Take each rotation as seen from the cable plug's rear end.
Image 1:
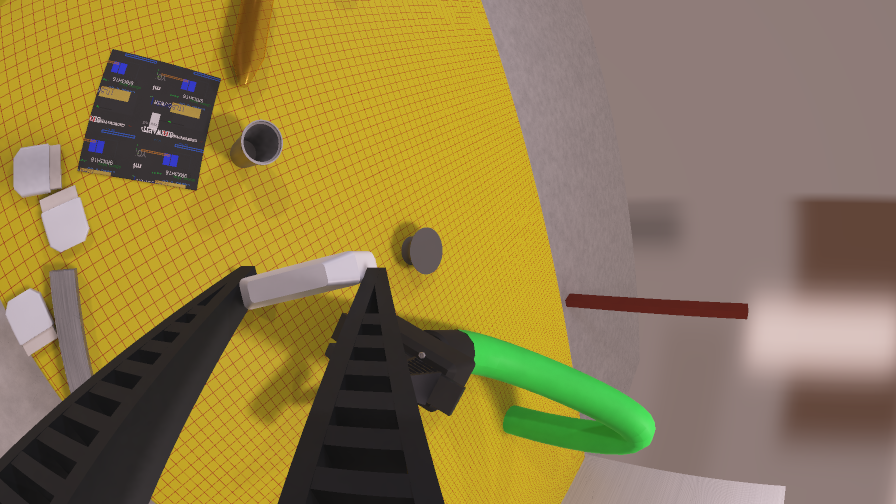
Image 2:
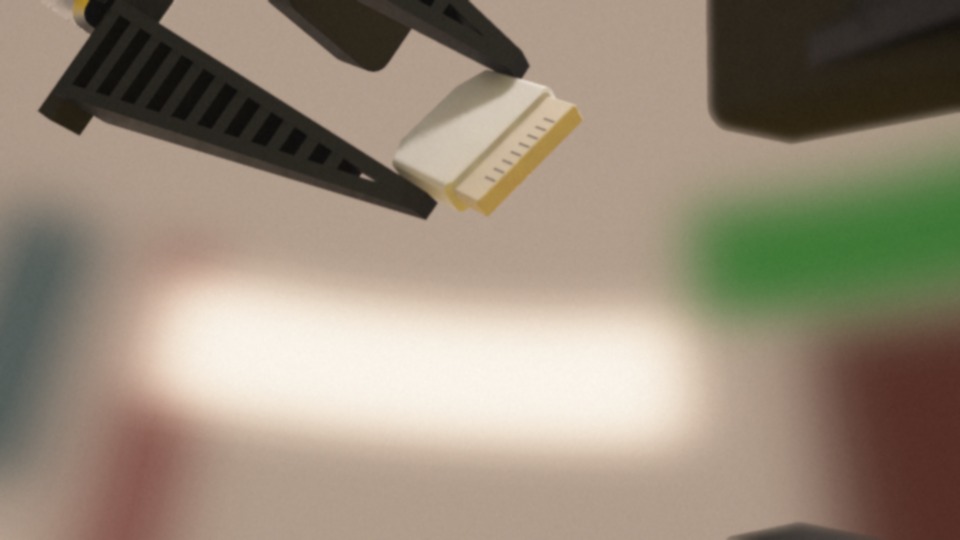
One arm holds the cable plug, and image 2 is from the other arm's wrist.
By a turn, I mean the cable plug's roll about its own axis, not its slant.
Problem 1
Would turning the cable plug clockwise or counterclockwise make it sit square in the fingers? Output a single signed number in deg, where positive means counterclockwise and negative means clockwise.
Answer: -14
